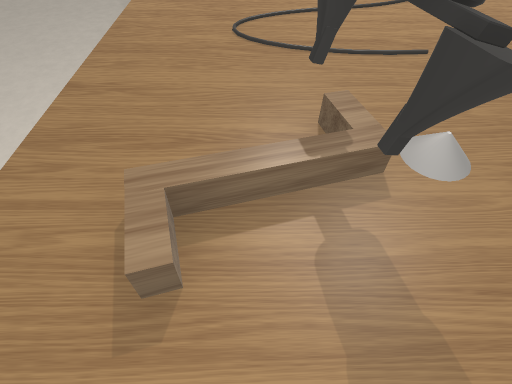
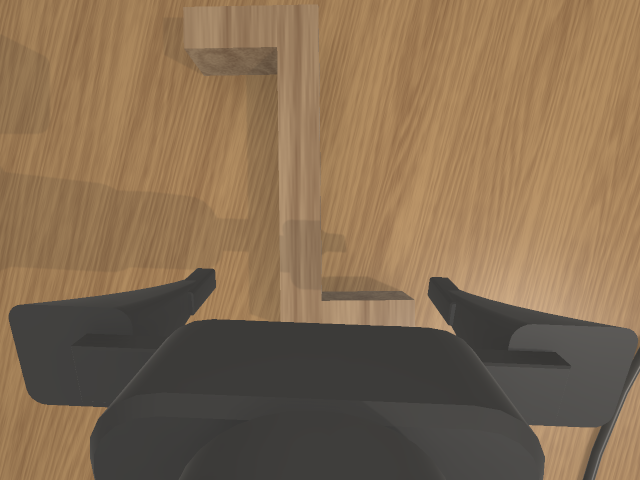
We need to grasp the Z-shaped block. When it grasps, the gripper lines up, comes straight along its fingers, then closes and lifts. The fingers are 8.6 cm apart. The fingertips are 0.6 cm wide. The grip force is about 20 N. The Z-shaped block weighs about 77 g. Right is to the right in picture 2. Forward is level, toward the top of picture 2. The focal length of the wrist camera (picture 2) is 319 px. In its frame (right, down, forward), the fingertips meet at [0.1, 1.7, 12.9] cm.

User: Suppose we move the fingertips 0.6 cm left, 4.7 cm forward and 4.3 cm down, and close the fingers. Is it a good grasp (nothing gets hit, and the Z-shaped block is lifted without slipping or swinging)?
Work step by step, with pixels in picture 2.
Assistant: Open fingertips: [231, 181] and [390, 187]
Their height above the table: 0.7 cm
Way in: clear.
The fingers overlap it by 2.1 cm from their tips.
Width at the pads: 2.0 cm
Once gripped, the pads press on it head-on.
Weight: about 77 g
Center of mass: [301, 179]
The pads can hold that.
Answer: Yes

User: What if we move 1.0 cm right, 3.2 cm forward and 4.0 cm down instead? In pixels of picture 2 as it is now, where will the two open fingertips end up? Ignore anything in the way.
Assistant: [260, 208] and [423, 214]
